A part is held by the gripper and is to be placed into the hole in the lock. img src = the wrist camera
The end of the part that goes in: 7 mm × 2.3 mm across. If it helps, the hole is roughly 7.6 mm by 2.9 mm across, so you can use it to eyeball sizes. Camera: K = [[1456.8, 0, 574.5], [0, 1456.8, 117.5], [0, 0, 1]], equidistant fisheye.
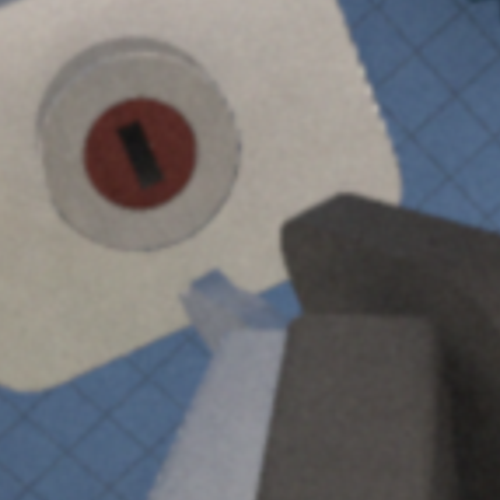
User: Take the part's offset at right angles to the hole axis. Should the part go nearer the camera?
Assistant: No

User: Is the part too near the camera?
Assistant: Yes

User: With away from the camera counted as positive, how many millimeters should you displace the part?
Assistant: 2.1 mm

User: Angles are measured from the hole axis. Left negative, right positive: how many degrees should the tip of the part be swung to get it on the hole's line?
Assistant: 12°

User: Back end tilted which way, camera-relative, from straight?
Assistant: Toward the camera.
